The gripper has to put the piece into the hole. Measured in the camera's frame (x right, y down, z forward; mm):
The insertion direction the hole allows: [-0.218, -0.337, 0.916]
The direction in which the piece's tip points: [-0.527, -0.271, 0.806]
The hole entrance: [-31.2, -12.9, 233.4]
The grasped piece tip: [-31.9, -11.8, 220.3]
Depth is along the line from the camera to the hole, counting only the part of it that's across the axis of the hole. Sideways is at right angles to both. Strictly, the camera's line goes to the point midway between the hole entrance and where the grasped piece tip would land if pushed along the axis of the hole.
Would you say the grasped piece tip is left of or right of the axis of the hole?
left
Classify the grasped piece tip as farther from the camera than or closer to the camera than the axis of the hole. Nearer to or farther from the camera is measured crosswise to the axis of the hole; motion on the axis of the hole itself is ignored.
closer
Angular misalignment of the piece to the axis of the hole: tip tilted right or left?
left
